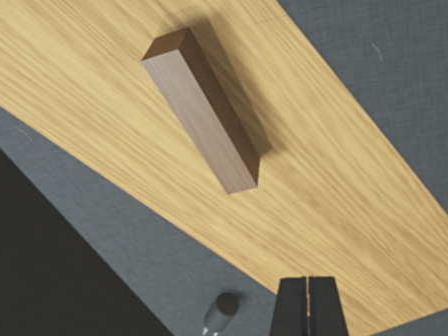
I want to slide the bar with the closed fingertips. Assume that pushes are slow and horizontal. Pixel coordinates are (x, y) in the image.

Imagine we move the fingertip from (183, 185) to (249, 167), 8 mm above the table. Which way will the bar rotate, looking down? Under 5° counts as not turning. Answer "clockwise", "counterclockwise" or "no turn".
counterclockwise
